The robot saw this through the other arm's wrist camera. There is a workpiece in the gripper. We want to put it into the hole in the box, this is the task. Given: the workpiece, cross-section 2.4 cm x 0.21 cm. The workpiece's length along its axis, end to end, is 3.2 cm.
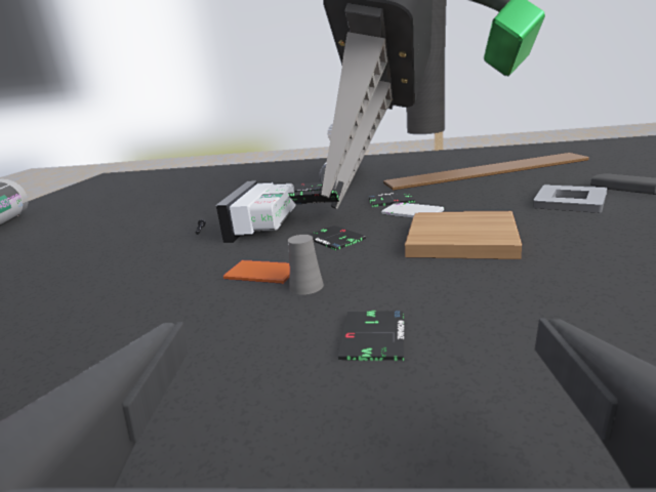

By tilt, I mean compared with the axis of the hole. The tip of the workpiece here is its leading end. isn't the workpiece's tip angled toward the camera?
yes
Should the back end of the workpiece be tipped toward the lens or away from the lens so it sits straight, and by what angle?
Toward the lens, 5°
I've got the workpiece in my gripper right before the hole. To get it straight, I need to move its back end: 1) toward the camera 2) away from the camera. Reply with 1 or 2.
1
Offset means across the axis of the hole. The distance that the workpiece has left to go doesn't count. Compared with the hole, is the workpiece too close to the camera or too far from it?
Too close
